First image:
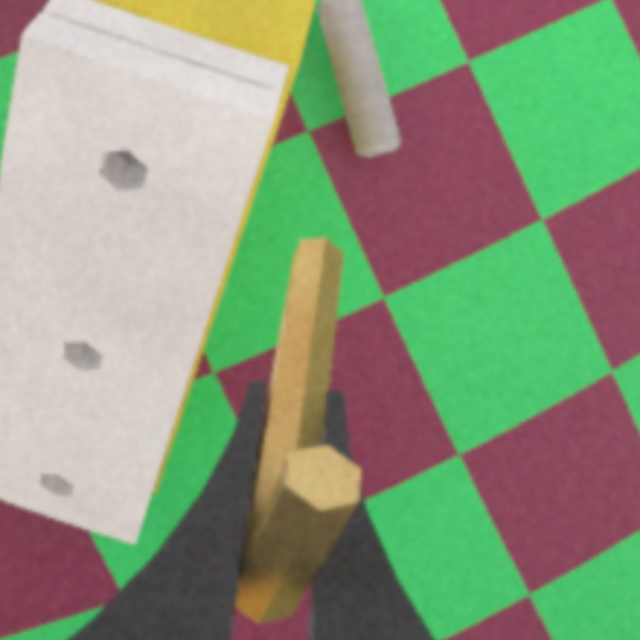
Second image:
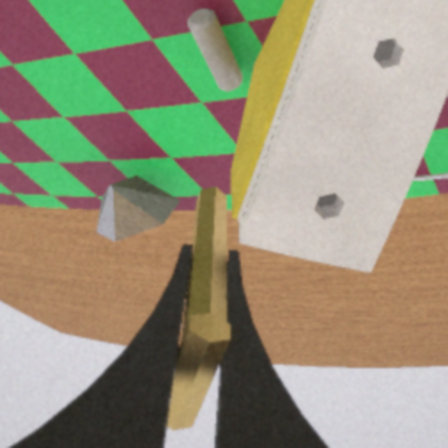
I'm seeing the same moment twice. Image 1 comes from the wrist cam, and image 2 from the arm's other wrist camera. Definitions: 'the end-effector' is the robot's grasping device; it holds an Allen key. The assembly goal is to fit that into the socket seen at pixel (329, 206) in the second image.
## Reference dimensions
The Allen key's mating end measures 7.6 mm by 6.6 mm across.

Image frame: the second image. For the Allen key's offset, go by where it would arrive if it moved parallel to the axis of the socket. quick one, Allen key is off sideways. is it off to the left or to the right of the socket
to the left

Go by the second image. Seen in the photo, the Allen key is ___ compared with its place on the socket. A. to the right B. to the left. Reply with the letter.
B

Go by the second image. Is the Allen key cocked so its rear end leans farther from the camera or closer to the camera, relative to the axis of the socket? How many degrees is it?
0 degrees

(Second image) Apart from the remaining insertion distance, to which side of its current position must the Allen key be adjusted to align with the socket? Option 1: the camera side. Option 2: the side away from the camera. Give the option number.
2

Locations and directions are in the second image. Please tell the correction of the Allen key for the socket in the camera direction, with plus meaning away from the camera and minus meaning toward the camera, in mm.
+12 mm
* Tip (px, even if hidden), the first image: (318, 254)
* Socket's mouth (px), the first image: (123, 171)
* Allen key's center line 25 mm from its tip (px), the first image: (300, 376)
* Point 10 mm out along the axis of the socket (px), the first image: (105, 208)
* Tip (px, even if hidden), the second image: (211, 198)
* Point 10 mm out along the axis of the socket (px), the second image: (335, 223)
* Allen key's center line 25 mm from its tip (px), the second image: (208, 250)
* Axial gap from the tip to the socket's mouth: 8 mm
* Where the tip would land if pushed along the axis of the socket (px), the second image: (212, 184)
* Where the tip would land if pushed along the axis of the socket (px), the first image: (323, 220)
